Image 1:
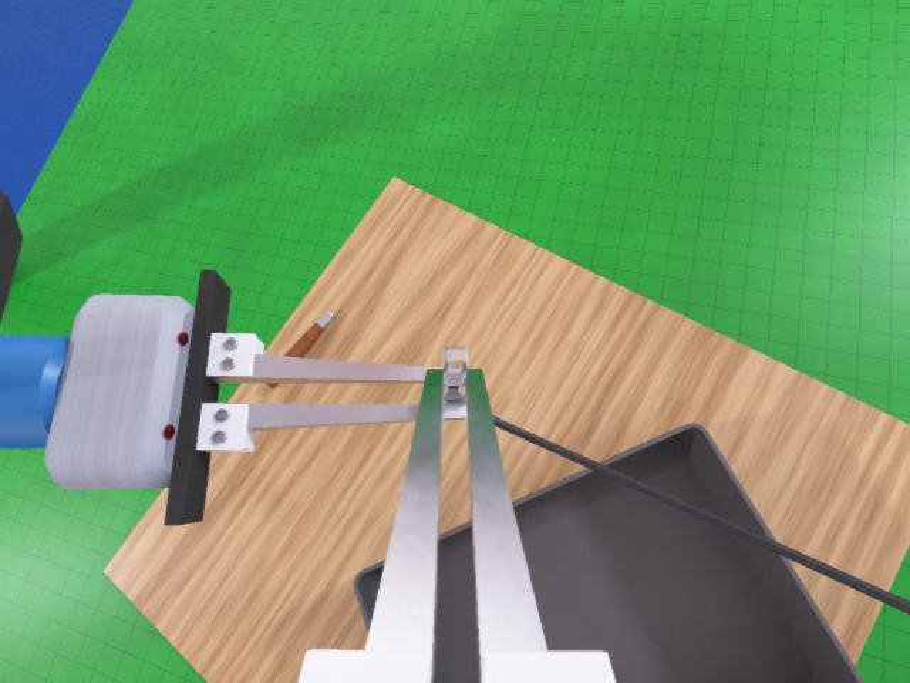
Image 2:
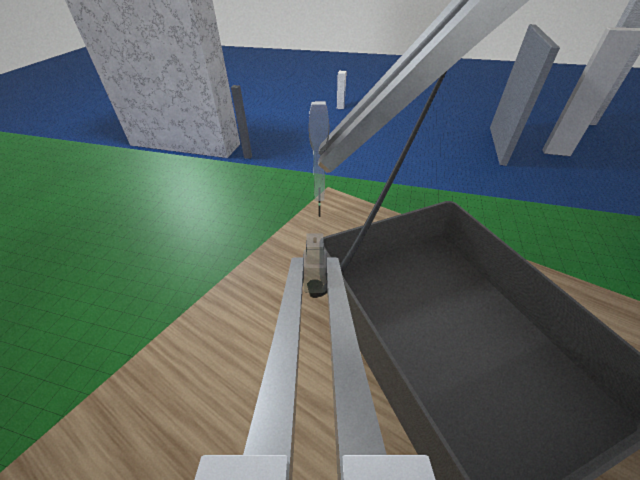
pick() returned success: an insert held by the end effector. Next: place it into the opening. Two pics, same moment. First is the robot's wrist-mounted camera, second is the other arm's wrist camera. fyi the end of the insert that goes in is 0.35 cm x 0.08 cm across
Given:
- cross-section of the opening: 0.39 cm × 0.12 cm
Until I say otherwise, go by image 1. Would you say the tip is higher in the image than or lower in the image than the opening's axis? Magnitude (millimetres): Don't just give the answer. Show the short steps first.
Tip at (453, 385), opening at (453, 386)
Gap along the axis ≈ 11.6 mm
Pushed straight in, it lands at (453, 391)
Its miss has a component of 4.5 px down in the image
Scale that way ≈ 2.56 px/mm
Offset = 4.5 / 2.56 = 1.8 mm
Final answer: Lower, 1.8 mm

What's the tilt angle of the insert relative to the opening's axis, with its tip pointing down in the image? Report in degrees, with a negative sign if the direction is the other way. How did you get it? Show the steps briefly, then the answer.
Tip at (453, 385)
30 mm back along its center line: (454, 362)
If it were straight, that would be at (453, 364)
The difference has a component of 1.5 px up in the image
At about 3.27 px/mm, that's 1.5 / 3.27 = 0.5 mm
Its rear end leans asin(0.5 / 30) = 1° that way, so its tip points down in the image
Final answer: 1

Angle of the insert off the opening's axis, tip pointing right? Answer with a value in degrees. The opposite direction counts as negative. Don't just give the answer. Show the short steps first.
Tip at (453, 385)
30 mm back along its center line: (454, 362)
If it were straight, that would be at (453, 364)
The difference has a component of 1.9 px right
At about 3.38 px/mm, that's 1.9 / 3.38 = 0.6 mm
Its rear end leans asin(0.6 / 30) = 1° that way, so its tip points left
Final answer: -1
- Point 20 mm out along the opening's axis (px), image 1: (453, 374)
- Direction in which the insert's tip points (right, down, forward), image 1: [0.00, 0.29, 0.96]
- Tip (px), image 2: (319, 214)
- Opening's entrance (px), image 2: (314, 240)
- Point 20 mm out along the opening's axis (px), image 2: (314, 194)
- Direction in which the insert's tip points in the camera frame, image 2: [0.02, 0.82, 0.57]
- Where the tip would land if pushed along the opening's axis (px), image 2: (319, 239)

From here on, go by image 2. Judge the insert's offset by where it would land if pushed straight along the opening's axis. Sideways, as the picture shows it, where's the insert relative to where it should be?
Too far right

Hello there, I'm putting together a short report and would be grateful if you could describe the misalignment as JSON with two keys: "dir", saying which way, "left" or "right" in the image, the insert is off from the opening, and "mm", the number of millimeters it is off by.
{"dir": "right", "mm": 1.8}
